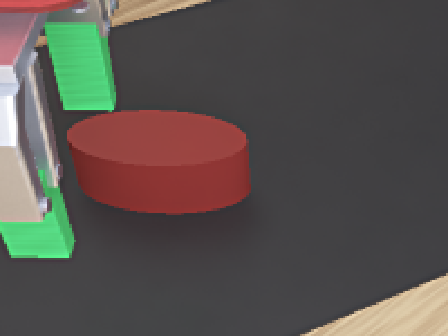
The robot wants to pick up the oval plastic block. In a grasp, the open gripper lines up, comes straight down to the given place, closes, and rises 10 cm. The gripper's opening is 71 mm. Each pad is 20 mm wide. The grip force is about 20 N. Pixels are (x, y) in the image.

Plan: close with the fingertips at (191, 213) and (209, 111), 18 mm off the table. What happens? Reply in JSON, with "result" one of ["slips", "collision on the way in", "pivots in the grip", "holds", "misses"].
{"result": "holds"}
